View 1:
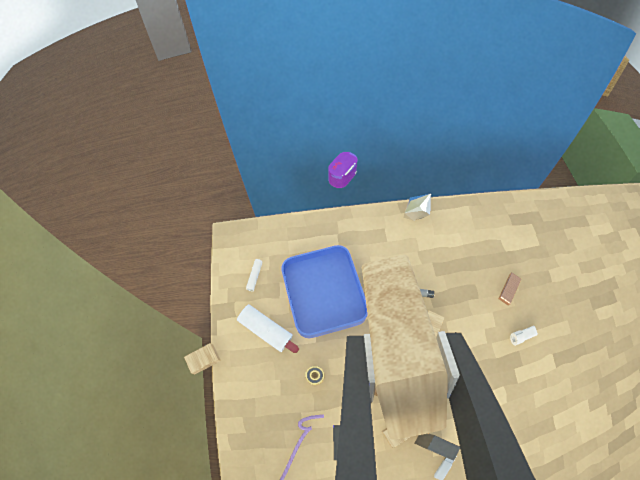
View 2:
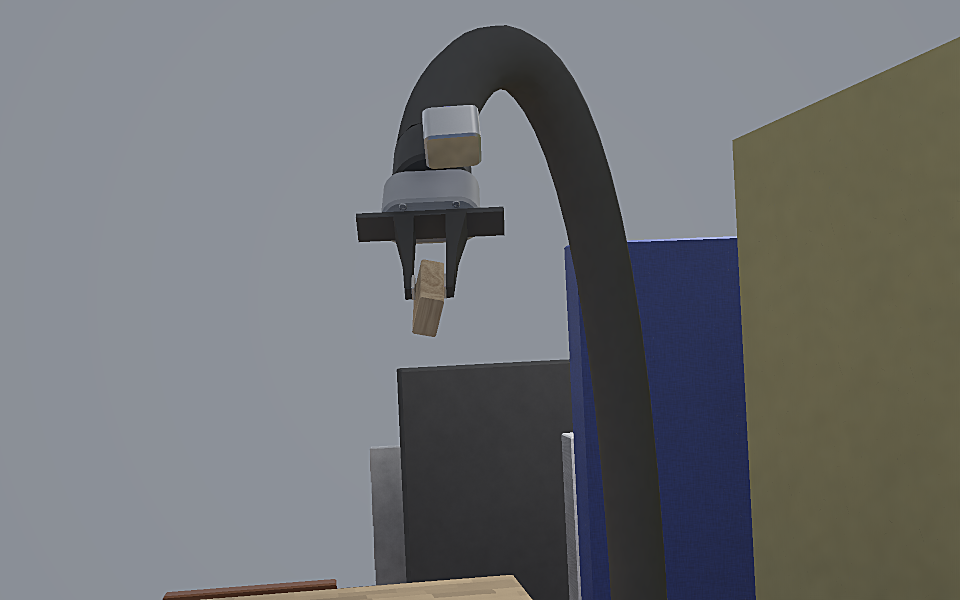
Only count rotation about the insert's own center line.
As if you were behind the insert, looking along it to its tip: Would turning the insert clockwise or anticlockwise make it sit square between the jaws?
Clockwise

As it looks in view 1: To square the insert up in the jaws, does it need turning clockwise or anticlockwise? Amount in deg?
Clockwise, 15.0°

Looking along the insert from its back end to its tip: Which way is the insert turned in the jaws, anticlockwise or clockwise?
Anticlockwise

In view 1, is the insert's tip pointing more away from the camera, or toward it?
Away

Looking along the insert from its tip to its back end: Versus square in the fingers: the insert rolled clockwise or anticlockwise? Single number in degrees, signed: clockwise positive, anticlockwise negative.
15.0
